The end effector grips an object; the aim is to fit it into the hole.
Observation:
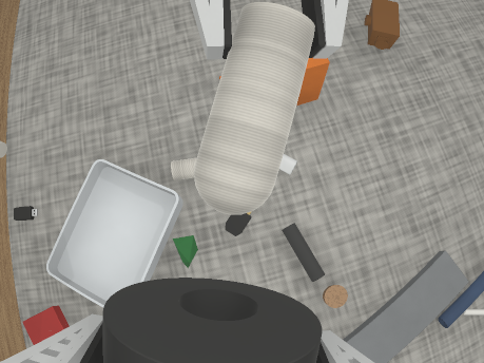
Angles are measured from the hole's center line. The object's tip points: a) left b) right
a
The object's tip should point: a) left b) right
b
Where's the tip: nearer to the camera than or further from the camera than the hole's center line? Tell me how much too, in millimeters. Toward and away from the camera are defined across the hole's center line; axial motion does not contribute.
Nearer, 6.1 mm
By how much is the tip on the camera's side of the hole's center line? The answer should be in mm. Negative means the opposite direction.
6.1
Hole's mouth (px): (218, 303)
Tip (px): (223, 212)
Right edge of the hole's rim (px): (258, 306)
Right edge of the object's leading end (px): (231, 214)
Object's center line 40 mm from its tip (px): (269, 52)
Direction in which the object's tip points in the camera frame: [-0.28, 0.95, -0.12]
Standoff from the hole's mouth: 26.2 mm
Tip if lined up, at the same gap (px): (228, 208)
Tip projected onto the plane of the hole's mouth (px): (213, 312)
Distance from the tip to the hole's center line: 6.2 mm
